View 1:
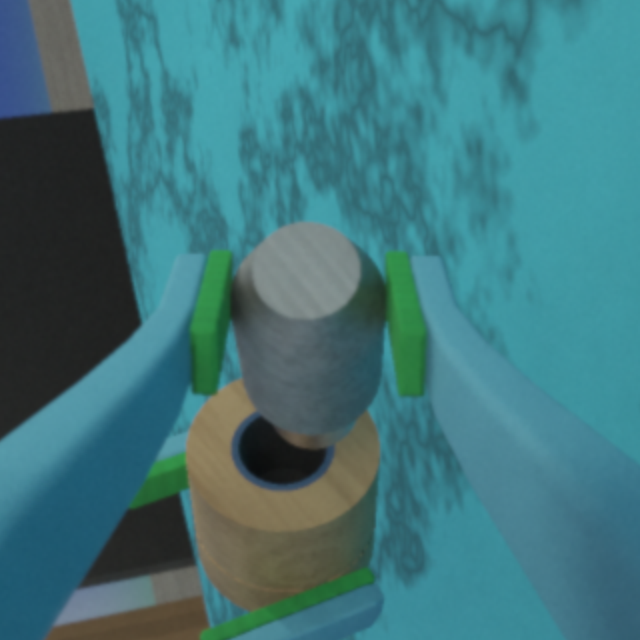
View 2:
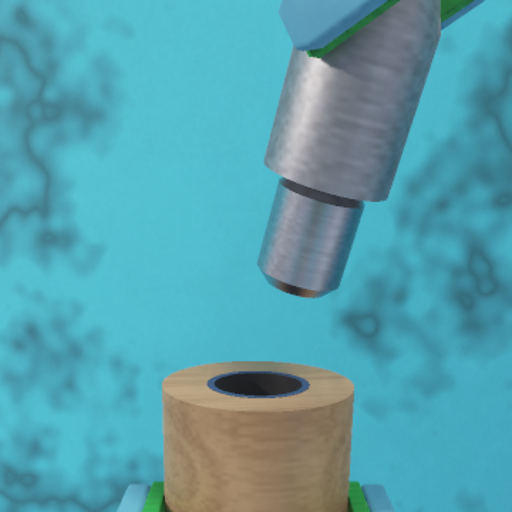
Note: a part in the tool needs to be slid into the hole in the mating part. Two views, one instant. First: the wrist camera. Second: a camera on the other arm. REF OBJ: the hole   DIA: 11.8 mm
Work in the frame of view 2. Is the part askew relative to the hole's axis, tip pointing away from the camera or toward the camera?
away

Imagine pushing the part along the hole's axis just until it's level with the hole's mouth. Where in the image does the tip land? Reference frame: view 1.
(314, 466)

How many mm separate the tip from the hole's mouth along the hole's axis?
12.6 mm

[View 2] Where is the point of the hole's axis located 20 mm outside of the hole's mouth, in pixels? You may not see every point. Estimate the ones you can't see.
(260, 228)

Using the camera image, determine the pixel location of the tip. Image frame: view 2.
(294, 286)

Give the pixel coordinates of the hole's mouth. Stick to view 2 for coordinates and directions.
(258, 384)

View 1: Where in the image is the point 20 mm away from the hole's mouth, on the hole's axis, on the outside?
(279, 353)

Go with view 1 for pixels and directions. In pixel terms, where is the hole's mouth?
(282, 447)

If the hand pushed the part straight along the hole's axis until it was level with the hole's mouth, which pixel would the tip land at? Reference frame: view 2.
(291, 380)

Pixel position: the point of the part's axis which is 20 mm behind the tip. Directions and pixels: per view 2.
(340, 129)

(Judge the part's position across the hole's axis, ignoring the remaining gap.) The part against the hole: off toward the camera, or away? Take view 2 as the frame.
away

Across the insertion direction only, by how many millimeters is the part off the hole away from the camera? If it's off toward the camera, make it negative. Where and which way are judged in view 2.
+2.5 mm

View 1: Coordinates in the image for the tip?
(314, 409)

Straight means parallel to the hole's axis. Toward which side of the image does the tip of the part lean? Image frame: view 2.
Left

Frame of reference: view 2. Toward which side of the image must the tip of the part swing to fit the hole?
Right

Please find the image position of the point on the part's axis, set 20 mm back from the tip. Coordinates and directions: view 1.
(310, 347)

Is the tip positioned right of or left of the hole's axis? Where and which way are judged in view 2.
right

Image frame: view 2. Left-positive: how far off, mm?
-4.5 mm

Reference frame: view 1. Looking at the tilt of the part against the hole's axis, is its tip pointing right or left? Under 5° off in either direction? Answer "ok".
ok
